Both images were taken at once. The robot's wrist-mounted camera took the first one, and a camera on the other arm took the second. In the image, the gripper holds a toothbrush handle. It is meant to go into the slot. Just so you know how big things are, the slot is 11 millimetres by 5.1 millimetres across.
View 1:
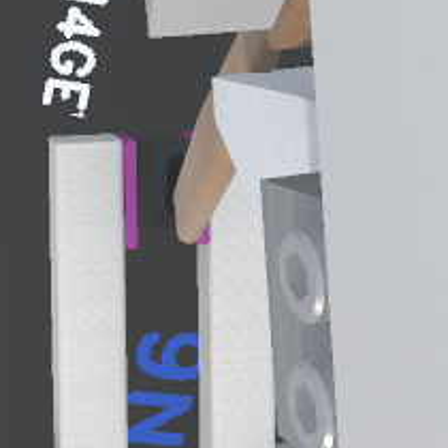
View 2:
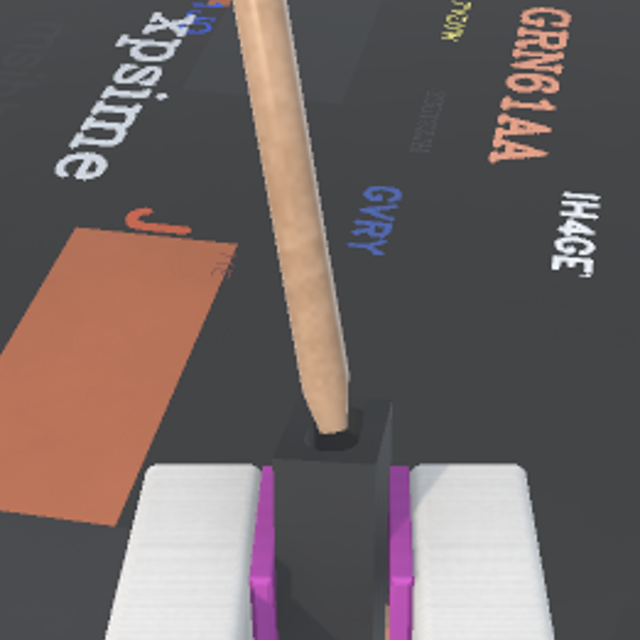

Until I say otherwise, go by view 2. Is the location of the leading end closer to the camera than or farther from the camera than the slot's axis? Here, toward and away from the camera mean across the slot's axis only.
closer
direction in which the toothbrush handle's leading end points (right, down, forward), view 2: [0.16, 0.94, 0.29]
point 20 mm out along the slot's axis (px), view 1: [212, 185]
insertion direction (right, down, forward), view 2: [-0.02, 0.88, 0.48]
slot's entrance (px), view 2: [335, 427]

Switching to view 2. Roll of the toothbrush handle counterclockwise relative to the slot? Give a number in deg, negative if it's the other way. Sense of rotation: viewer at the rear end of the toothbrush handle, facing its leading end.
7

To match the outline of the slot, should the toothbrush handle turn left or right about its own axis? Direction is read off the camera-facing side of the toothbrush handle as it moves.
left
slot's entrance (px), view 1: [180, 184]
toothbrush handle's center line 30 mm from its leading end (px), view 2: [274, 82]
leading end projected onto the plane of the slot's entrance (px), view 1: [181, 216]
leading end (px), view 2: [333, 425]
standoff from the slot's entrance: 2.6 mm
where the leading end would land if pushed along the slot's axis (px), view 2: [333, 451]
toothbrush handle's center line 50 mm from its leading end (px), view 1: [211, 156]
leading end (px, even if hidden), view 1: [185, 216]

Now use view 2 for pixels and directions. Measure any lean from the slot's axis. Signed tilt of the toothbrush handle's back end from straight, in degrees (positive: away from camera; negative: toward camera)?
+12°

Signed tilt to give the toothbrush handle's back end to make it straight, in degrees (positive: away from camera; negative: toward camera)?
-12°
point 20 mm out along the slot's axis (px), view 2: [336, 220]

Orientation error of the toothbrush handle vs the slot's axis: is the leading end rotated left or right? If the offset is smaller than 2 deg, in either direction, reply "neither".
right

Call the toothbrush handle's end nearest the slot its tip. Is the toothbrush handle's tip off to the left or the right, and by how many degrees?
The right, 10°

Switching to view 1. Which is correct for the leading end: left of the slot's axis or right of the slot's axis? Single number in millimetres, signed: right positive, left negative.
0.2
